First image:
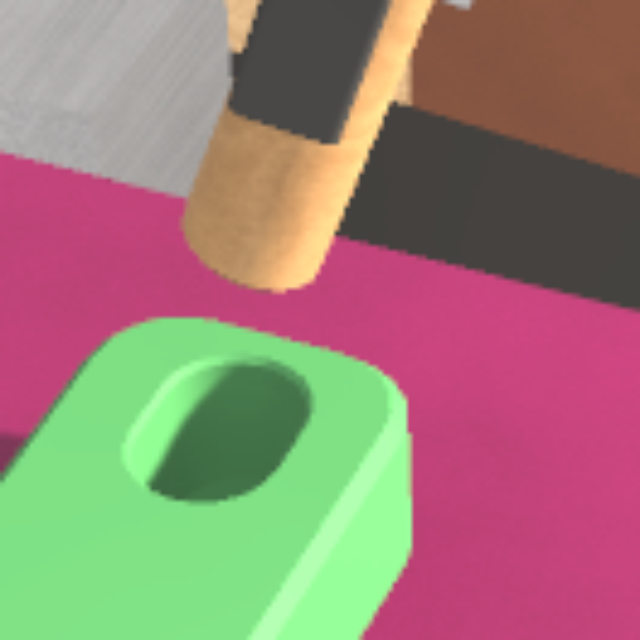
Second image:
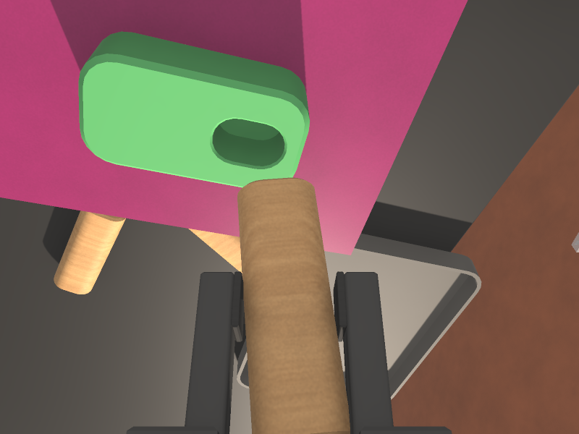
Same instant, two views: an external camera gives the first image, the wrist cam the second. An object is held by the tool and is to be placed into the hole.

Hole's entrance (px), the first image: (218, 427)
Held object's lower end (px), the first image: (254, 229)
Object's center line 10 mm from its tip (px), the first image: (283, 158)
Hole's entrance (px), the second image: (248, 144)
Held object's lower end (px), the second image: (276, 191)
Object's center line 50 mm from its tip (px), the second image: (294, 360)
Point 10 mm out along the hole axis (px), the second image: (247, 161)
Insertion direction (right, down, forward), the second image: [-0.03, -0.65, 0.76]
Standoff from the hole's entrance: 21.0 mm
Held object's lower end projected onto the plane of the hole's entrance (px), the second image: (275, 153)
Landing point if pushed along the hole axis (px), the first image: (264, 378)
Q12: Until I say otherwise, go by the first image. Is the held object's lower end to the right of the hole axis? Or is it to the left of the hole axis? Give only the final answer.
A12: Right
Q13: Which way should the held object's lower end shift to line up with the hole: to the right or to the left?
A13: Left
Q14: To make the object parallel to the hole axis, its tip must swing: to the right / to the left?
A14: Right
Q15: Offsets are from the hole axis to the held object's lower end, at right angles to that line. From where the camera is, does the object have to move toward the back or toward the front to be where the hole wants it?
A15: front
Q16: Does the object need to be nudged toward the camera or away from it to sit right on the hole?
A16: Toward it
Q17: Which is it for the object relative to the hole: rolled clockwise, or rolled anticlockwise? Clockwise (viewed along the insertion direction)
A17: Anticlockwise
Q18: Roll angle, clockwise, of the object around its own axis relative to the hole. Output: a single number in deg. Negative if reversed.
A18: -14
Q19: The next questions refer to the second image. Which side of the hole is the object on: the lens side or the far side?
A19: the far side
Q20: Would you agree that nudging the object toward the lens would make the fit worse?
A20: No
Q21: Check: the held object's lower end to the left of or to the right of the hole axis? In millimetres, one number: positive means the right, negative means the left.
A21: 8.8
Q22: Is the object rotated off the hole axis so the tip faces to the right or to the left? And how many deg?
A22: Left, 6 deg
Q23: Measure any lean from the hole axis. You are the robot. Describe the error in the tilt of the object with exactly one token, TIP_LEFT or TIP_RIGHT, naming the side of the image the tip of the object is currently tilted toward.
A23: TIP_LEFT
